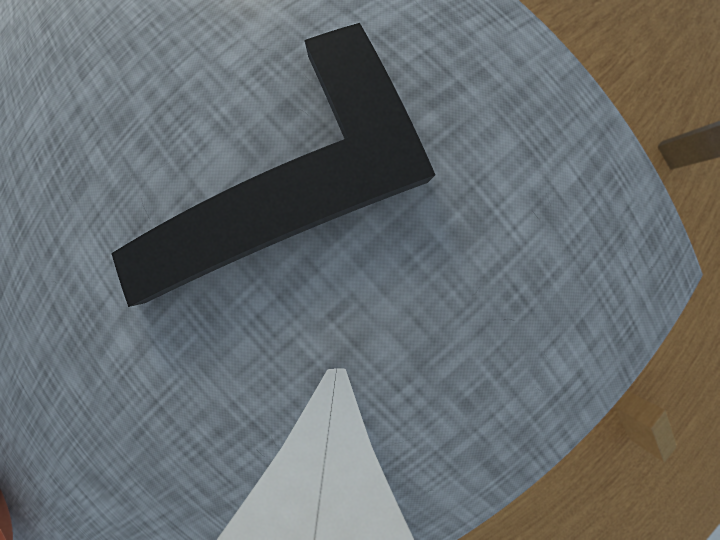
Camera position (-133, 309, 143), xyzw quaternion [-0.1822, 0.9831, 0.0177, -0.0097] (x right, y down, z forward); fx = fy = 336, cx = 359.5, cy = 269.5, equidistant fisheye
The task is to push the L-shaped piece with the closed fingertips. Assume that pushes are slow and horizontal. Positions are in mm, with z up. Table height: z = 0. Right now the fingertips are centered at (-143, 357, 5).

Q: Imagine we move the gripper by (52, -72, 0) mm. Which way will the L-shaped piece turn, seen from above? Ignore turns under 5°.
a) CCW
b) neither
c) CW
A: b

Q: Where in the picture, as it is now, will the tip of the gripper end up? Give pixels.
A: (284, 170)

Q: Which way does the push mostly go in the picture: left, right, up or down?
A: up

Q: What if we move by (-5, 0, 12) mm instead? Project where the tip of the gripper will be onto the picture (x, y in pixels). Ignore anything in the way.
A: (347, 386)

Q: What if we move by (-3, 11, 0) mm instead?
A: (335, 395)
